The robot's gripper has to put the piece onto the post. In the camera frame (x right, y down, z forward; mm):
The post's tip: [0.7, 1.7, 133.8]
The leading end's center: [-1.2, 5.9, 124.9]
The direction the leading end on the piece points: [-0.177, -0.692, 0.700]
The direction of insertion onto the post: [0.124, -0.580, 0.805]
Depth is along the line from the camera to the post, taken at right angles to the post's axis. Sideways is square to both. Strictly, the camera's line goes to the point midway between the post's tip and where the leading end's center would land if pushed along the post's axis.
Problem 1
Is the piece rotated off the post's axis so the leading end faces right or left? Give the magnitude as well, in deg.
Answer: 18.5 deg left
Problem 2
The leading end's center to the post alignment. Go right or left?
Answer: Right
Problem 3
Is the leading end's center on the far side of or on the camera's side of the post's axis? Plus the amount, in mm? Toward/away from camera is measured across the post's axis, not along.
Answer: 2 mm to the camera's side
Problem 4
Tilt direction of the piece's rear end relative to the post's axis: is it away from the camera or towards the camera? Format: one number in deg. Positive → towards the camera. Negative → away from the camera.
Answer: -6.2
